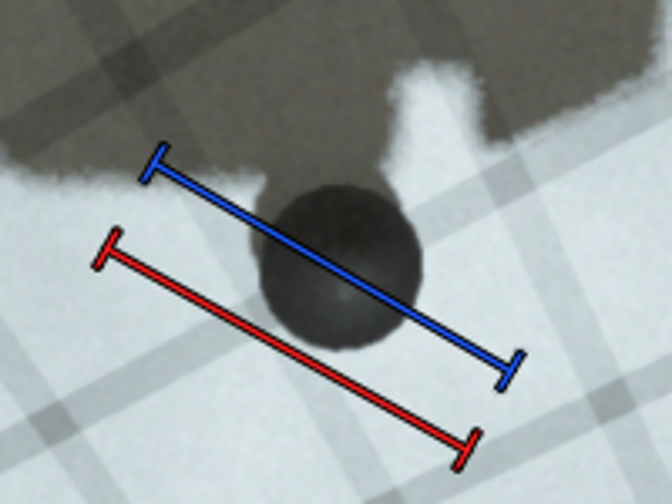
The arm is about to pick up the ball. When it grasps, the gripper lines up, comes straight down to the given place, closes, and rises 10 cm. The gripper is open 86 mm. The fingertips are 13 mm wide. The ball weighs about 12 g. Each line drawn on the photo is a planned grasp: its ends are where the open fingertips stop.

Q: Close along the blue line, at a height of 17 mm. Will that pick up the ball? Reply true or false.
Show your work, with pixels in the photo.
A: Open fingertips: [153, 163] and [510, 371]
Way in: clear.
The fingers overlap it by 17 mm from their tips.
Width at the pads: 33 mm
Once gripped, the pads press on it head-on.
Weight: about 12 g
Center of mass: [340, 268], 1 mm horizontally from the middle of where it's gripped
The pads can hold that.
Answer: true
